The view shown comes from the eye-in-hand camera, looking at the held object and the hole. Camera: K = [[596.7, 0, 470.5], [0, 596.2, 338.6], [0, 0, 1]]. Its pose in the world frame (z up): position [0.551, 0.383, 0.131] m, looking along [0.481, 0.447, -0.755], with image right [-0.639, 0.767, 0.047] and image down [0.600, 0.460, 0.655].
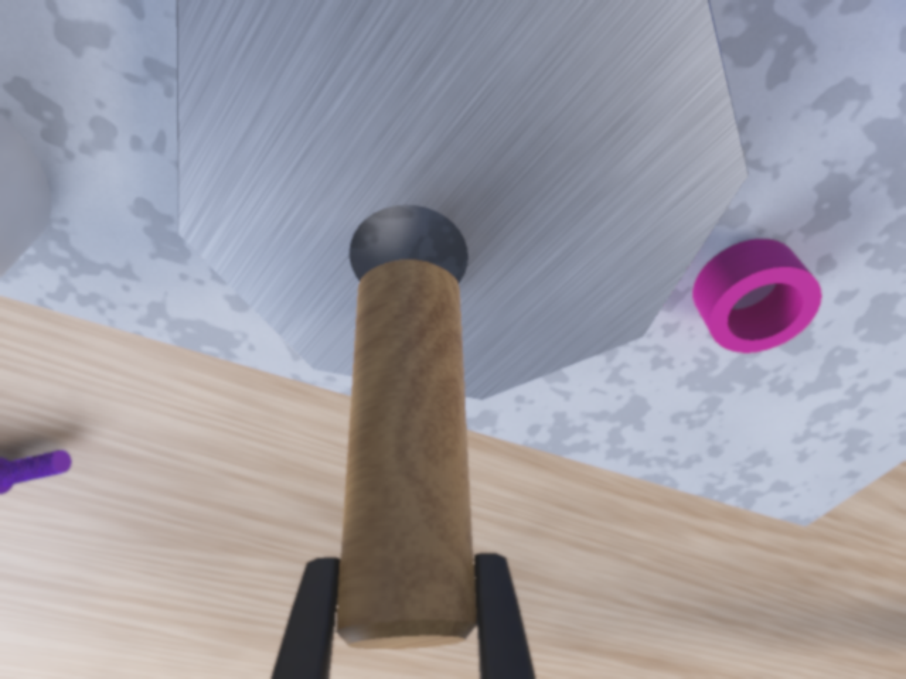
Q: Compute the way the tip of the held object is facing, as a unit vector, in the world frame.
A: [-0.22, -0.19, -0.96]

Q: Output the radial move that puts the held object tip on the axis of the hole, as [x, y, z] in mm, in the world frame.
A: [-3.9, -3.0, 0.0]

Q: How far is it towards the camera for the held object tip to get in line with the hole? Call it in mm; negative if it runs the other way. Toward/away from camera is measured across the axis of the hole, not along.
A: 4.9

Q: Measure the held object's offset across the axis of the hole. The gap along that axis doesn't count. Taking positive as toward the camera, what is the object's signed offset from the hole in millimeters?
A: -4.9 mm

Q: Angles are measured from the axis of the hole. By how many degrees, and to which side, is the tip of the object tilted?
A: 2° to the left

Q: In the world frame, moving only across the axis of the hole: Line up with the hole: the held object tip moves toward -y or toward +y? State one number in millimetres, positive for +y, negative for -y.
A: -3.0

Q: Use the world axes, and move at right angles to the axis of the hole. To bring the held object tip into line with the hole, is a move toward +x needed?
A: no

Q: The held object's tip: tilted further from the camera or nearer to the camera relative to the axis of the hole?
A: nearer

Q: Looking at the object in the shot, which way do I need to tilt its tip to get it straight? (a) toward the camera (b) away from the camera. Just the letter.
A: b

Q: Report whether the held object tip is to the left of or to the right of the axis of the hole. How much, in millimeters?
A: right, 0.4 mm
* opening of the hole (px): (409, 258)
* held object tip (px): (409, 286)
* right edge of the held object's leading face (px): (450, 287)
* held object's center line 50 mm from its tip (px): (408, 503)
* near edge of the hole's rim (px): (412, 204)
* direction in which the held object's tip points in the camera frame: [-0.05, -0.85, 0.53]
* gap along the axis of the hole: 4.0 mm
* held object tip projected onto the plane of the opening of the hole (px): (409, 276)
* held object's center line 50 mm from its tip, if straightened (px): (399, 464)
